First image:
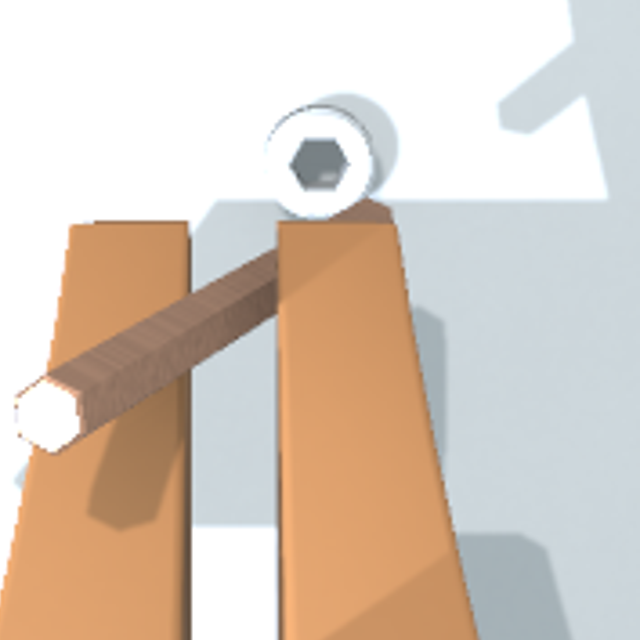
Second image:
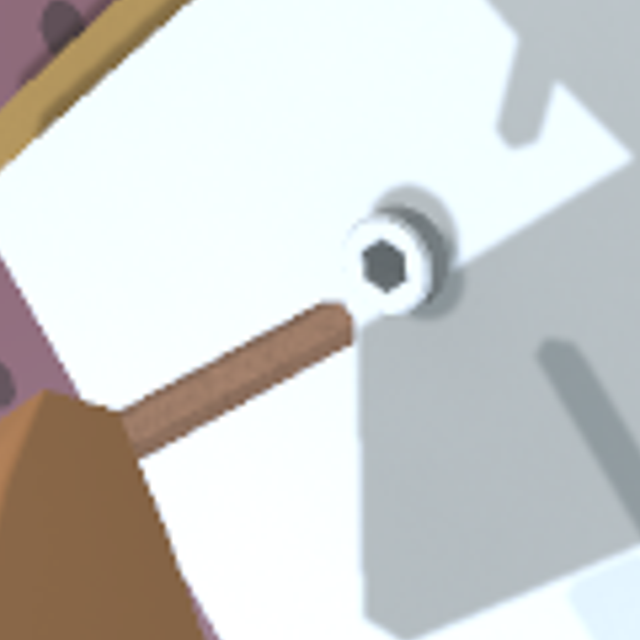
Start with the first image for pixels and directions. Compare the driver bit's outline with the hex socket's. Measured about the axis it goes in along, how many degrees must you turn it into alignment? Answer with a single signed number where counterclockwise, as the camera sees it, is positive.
+23 degrees
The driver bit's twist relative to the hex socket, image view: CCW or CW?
CW
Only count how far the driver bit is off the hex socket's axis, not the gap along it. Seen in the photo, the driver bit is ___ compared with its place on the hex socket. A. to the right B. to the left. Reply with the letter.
A
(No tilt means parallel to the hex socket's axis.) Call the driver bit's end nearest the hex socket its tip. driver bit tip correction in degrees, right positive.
-18
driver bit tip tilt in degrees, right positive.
18
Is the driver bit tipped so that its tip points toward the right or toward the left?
Its tip points toward the right.
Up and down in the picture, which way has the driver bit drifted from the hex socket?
Down
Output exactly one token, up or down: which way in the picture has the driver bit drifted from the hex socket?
down
